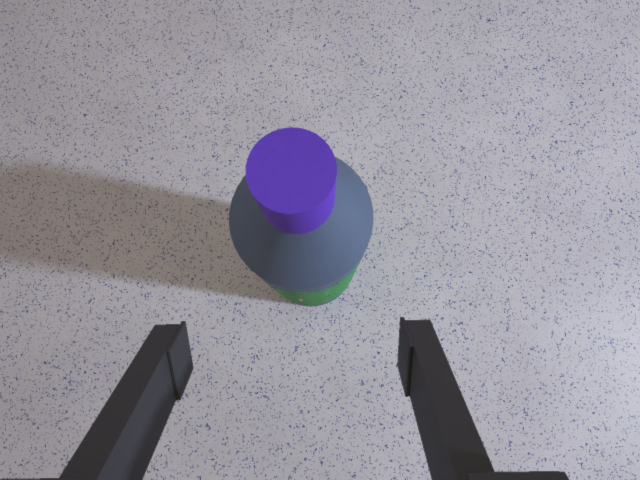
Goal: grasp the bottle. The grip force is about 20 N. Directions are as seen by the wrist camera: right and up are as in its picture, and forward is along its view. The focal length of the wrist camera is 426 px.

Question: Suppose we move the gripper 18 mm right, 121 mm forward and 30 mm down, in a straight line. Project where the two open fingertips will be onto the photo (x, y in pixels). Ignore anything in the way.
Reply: (281, 345) and (390, 343)

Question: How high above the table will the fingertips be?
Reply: 41 mm

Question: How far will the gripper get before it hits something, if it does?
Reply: All the way
